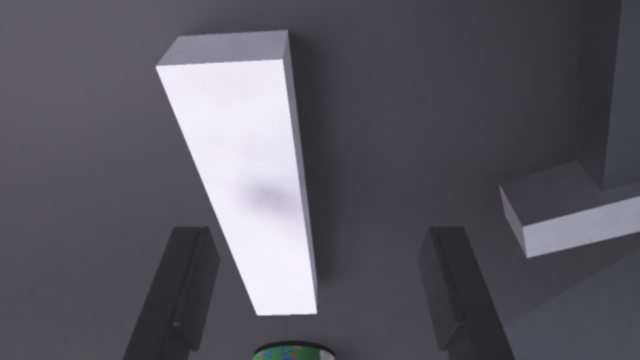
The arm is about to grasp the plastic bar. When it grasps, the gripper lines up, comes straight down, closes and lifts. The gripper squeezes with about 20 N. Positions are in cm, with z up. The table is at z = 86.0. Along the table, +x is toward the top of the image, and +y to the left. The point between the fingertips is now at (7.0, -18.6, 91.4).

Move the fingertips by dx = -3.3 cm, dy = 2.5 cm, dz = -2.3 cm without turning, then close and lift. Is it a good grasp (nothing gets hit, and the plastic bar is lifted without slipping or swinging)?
No.

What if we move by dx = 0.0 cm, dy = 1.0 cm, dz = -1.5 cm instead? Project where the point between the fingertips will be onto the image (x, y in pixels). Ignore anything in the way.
(294, 211)

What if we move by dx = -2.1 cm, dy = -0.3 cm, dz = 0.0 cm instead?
(325, 273)

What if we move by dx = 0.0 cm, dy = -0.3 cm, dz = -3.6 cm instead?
(326, 176)

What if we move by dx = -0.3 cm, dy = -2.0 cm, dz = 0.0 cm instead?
(371, 247)

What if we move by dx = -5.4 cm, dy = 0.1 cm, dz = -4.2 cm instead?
(317, 238)

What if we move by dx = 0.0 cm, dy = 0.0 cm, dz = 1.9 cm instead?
(318, 290)

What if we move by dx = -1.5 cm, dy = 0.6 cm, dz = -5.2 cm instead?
(307, 176)

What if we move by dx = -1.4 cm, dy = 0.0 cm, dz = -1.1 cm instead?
(318, 242)
